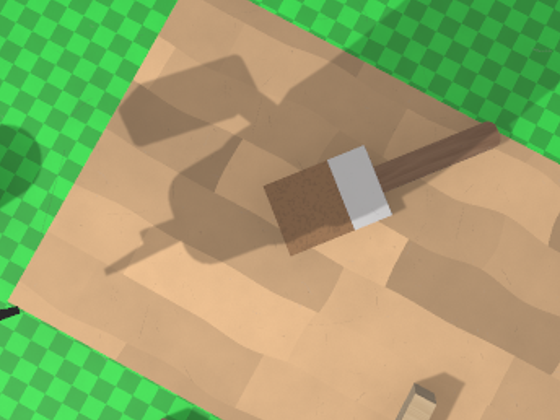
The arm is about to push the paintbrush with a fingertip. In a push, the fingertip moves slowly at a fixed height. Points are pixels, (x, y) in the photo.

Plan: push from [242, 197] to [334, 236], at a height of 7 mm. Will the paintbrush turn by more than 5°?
Yes
